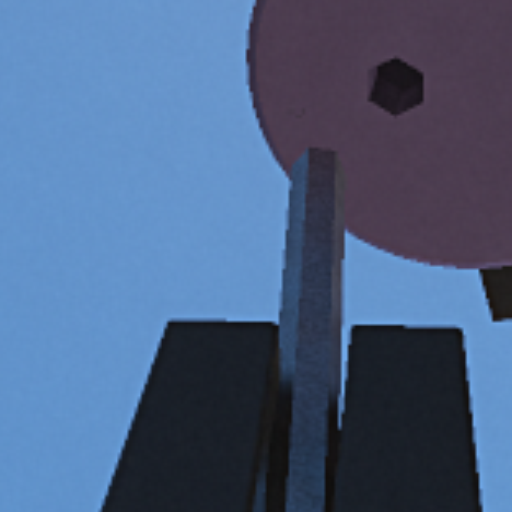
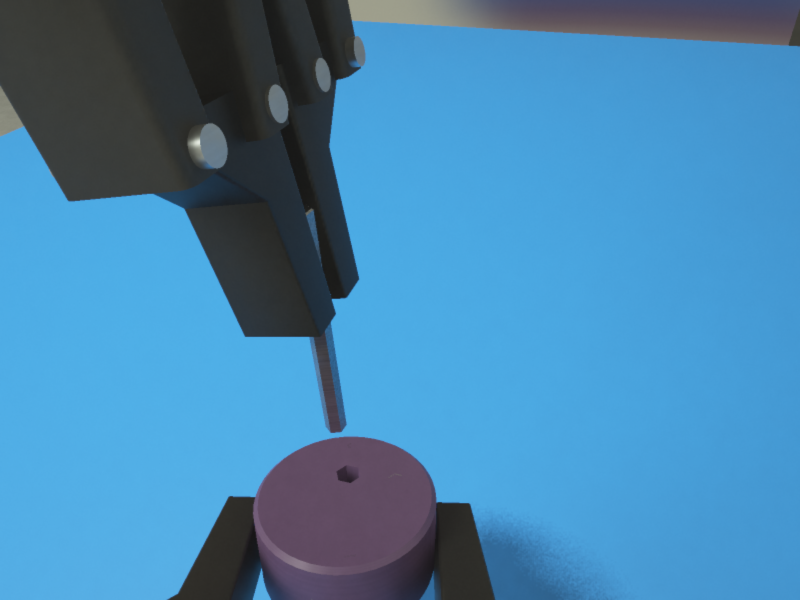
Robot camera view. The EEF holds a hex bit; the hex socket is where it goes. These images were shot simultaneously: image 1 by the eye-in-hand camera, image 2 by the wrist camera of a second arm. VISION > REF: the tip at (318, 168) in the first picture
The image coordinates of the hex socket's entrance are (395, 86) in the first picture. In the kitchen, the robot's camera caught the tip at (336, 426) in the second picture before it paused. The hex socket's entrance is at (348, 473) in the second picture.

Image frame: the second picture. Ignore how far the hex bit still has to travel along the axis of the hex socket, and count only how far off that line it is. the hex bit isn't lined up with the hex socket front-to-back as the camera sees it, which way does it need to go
forward, toward the camera
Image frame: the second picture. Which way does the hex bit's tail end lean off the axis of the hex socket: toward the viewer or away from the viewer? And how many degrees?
7 degrees toward
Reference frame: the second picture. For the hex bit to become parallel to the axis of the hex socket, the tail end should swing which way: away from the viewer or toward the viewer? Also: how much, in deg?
7 degrees away
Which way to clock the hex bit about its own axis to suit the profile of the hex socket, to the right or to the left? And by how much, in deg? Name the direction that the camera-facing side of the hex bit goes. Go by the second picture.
21 degrees left
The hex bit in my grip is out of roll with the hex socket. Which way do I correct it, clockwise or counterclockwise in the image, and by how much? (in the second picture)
Clockwise, by 21°.
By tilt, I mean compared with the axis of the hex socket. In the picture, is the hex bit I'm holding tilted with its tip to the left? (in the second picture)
No
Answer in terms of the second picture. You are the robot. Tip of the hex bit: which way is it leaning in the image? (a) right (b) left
a
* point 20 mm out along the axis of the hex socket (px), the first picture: (354, 208)
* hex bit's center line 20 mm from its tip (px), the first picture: (311, 311)
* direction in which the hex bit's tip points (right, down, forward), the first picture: [-0.05, -0.25, 0.97]
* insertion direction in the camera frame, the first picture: [0.10, -0.24, 0.97]
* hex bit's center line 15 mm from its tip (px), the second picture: (326, 367)
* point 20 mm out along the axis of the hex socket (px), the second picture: (343, 386)
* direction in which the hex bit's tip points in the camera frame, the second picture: [0.06, 0.80, 0.59]
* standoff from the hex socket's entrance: 7 mm
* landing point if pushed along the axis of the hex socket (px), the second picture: (338, 453)
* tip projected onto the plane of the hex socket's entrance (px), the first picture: (333, 130)
